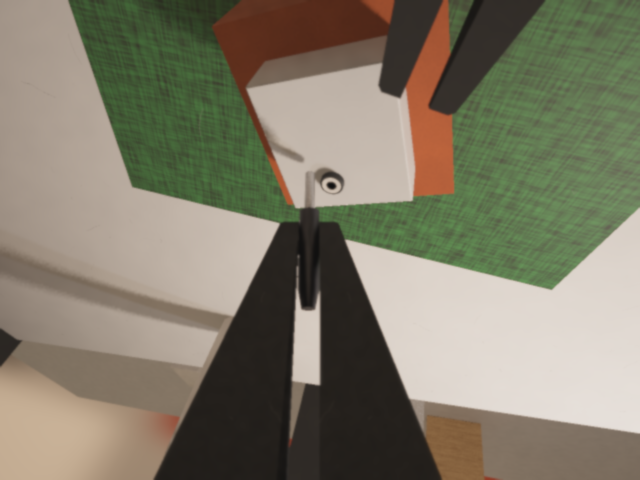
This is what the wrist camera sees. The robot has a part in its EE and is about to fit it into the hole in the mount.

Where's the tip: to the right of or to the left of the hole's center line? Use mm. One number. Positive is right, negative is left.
-9.8
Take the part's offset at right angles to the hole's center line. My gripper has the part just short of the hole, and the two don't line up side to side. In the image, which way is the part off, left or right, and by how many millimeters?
Left, 9.8 mm
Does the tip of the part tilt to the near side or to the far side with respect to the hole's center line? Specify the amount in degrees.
near side, 13.7°
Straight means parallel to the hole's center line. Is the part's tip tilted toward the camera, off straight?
Yes.
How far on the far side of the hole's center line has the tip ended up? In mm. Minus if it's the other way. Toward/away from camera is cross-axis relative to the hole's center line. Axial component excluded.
-4.0
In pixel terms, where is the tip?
(310, 172)
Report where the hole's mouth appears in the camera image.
(331, 185)
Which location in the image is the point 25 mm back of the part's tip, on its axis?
(309, 228)
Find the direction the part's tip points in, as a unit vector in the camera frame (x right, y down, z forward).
[0.00, -0.90, 0.43]
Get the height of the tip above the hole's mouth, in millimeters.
1.7 mm
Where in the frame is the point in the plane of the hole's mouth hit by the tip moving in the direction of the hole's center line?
(311, 170)
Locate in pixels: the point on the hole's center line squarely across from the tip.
(330, 188)
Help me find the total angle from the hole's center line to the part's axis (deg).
20.8°
